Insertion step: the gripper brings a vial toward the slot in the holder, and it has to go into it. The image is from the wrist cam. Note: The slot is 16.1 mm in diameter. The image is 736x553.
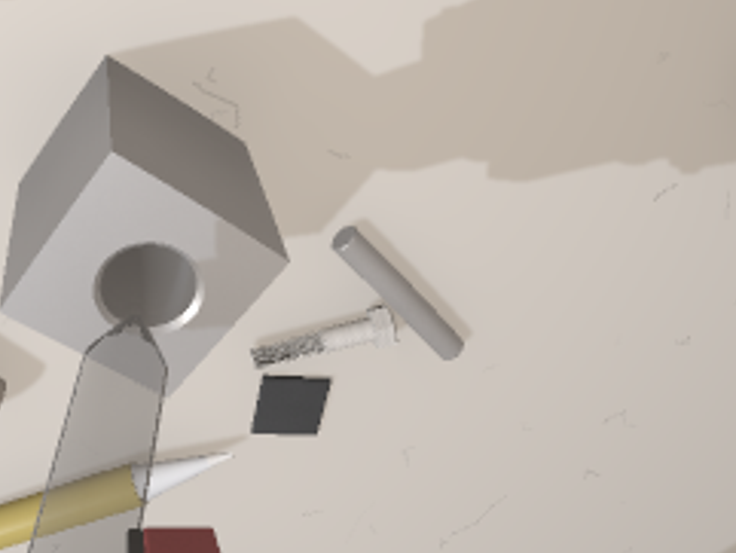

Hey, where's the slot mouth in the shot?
(148, 290)
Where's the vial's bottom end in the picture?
(134, 322)
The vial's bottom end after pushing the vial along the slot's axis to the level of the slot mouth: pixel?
(133, 306)
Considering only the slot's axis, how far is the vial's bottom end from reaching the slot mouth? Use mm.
5 mm
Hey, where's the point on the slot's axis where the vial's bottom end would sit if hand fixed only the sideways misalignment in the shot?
(150, 306)
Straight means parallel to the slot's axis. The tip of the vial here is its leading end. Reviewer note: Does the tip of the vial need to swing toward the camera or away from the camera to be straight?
The tip needs to swing 2° away from the camera.
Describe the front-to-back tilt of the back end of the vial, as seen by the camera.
Leaning away from the camera
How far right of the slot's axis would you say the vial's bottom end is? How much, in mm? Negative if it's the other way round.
-3
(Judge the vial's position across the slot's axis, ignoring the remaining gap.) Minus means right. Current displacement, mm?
3 mm
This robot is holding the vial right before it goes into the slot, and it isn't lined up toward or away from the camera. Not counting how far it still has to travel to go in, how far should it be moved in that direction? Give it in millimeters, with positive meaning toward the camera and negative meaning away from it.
+3 mm
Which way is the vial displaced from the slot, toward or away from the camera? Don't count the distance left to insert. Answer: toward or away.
away
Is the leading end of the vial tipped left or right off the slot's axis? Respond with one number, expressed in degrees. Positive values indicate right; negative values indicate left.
10
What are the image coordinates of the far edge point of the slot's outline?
(151, 330)
